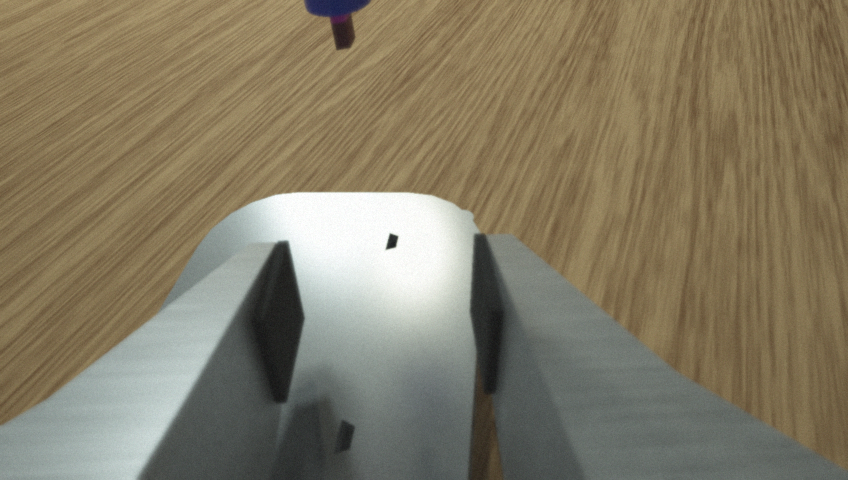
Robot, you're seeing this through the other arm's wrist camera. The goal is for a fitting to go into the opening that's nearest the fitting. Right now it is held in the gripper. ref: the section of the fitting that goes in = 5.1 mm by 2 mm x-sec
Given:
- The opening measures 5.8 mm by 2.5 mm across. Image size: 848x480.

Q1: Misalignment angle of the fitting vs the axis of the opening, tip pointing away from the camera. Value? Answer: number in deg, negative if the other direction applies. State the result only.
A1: 0
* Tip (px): (346, 43)
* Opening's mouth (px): (392, 241)
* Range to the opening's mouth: 11.1 cm
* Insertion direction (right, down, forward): [0.11, 0.69, 0.71]
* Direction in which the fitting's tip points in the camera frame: [0.07, 0.69, 0.72]
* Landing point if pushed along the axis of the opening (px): (392, 242)
